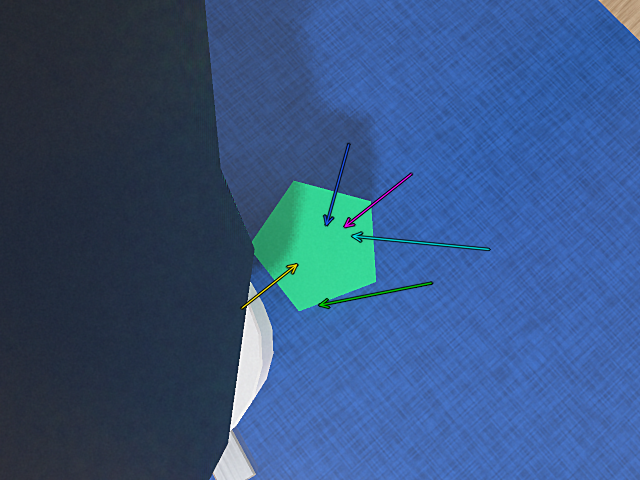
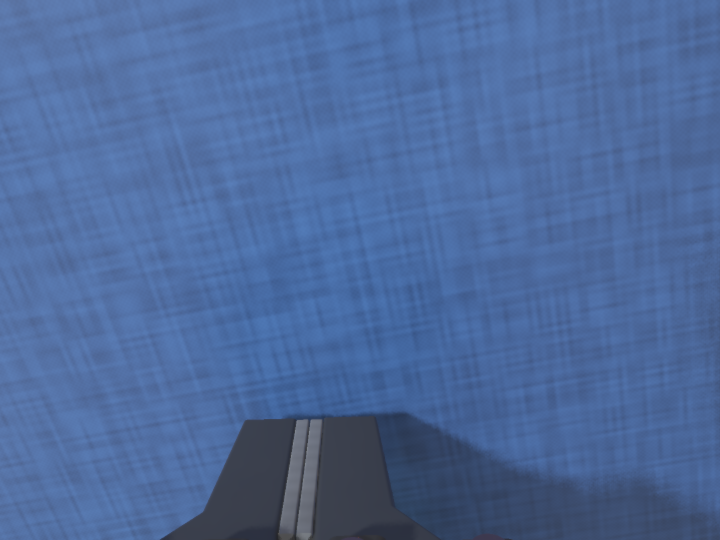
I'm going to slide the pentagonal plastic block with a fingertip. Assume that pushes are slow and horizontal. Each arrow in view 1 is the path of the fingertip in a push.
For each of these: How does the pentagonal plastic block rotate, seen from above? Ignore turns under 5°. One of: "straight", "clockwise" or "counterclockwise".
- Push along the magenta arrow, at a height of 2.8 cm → straight
